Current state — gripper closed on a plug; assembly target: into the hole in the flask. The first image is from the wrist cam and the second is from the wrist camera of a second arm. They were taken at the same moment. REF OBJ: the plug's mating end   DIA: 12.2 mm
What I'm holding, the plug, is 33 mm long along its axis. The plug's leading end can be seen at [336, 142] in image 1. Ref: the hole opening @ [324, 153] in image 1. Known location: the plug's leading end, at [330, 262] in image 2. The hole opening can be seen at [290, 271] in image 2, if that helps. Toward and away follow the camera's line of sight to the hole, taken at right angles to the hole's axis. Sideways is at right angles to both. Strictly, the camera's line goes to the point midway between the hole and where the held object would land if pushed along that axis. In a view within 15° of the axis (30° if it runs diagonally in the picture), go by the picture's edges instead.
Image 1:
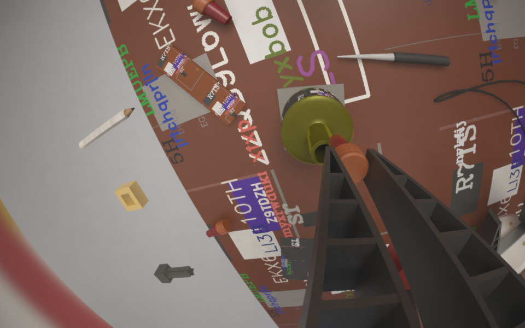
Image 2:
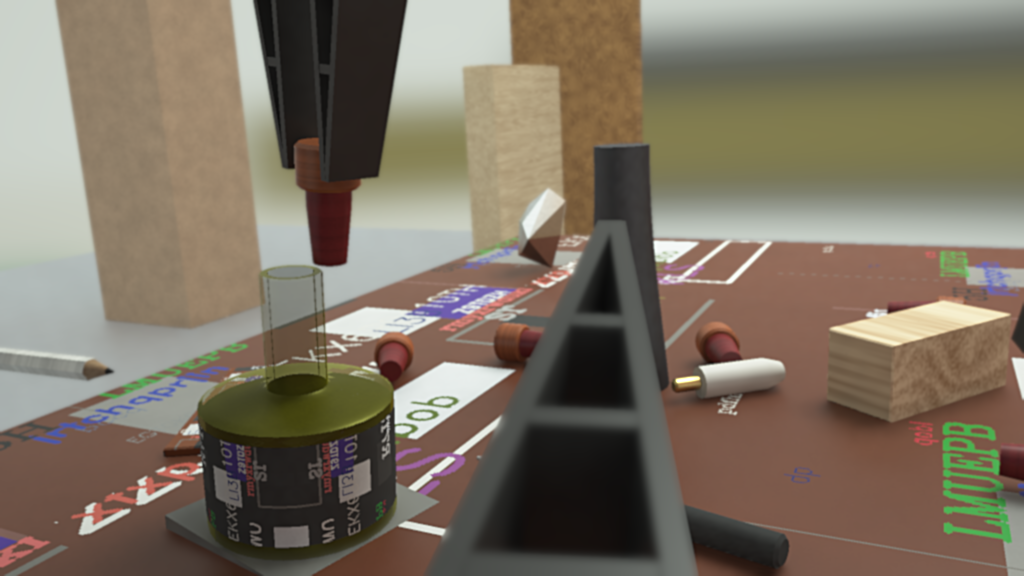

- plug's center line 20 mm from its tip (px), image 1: [345, 158]
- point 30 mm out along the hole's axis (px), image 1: [332, 180]
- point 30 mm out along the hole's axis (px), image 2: [284, 160]
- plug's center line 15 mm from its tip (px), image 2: [329, 208]
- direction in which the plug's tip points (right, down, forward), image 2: [-0.05, 0.95, 0.30]
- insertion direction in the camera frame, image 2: [-0.01, 0.96, 0.27]
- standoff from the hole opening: 2.4 mm
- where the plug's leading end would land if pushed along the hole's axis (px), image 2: [330, 270]
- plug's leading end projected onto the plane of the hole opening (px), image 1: [335, 140]
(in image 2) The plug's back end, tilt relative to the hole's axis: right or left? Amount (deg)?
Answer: right, 1.5°
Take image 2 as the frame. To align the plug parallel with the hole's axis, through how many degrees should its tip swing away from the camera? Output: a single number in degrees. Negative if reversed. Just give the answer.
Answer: -2.5
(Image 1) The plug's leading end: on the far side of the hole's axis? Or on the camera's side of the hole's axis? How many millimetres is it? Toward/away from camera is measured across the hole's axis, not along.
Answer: camera's side, 5.6 mm
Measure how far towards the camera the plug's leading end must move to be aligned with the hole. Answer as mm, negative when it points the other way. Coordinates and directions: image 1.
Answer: -5.6
